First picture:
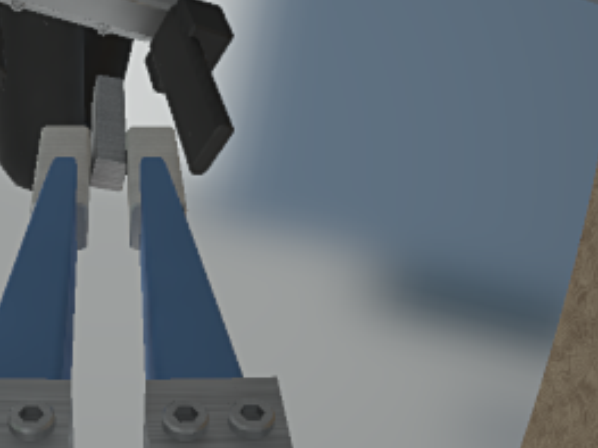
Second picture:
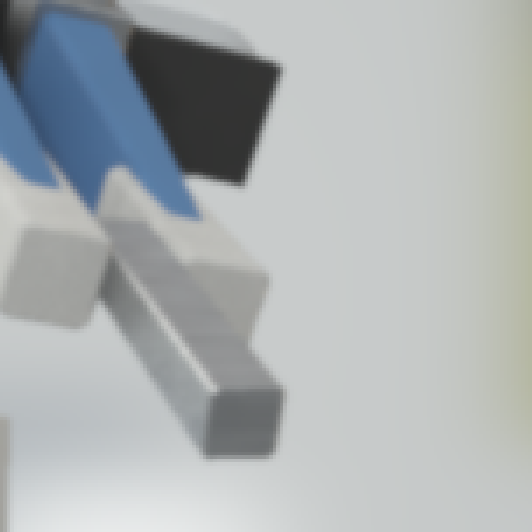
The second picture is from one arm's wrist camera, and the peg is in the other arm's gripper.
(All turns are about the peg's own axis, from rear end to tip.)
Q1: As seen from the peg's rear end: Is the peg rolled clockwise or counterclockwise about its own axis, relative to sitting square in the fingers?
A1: clockwise

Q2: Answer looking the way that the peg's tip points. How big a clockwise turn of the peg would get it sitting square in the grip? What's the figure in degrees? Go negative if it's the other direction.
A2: -10.7

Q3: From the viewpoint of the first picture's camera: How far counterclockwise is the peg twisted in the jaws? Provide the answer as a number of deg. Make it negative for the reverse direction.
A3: -10.7

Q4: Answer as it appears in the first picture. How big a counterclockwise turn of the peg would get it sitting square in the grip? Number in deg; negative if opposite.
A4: 10.7
